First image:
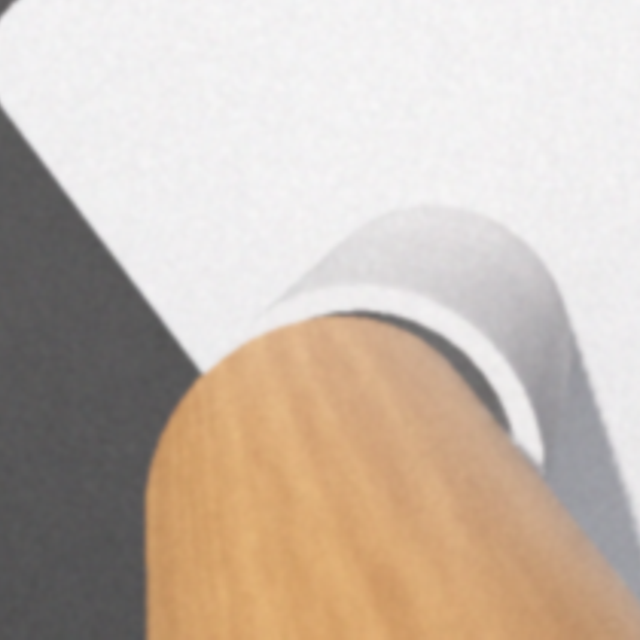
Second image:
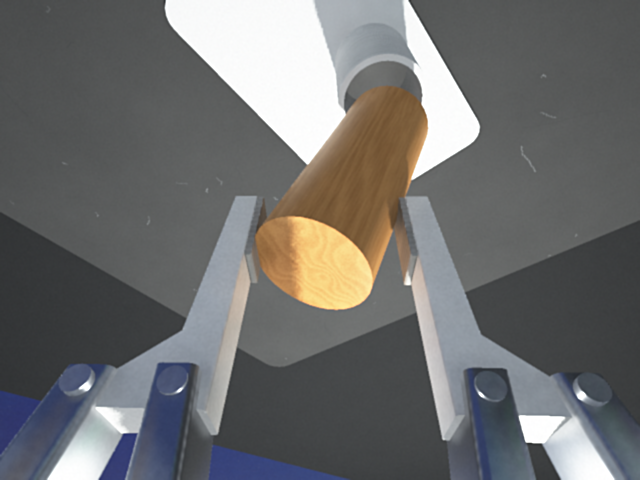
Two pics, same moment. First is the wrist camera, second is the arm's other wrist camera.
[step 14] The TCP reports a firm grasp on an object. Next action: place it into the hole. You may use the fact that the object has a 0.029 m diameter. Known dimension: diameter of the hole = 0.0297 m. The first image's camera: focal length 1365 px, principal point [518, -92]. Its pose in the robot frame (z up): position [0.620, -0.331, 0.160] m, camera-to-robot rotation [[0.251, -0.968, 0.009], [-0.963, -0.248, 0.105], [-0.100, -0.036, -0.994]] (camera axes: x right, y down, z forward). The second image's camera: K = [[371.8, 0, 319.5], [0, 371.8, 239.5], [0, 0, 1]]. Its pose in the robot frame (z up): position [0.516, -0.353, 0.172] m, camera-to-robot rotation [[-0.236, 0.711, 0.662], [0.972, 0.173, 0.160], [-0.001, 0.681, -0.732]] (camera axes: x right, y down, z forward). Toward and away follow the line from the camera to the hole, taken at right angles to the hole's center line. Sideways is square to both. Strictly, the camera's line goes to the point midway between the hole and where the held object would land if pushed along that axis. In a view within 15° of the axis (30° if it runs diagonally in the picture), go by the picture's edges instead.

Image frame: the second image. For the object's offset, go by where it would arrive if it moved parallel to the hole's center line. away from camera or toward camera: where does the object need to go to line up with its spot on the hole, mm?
toward camera, 3 mm
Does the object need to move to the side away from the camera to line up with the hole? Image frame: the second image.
No
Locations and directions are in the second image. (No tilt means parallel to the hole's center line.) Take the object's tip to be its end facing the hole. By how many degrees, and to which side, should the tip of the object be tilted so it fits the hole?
20.0° to the left
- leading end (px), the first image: [324, 491]
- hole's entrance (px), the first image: [361, 469]
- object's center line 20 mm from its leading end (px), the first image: [362, 596]
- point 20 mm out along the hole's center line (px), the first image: [307, 564]
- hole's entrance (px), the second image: [383, 102]
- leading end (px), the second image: [387, 126]
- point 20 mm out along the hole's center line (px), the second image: [390, 126]
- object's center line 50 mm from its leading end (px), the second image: [342, 209]
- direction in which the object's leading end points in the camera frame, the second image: [0.36, -0.65, 0.67]
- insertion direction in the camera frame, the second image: [0.00, -0.68, 0.73]
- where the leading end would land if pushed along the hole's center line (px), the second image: [382, 110]
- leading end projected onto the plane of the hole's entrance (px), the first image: [360, 434]
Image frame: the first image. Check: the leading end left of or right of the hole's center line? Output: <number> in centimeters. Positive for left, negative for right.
+0.2
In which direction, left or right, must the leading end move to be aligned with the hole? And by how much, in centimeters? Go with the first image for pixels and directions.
right, 0.2 cm
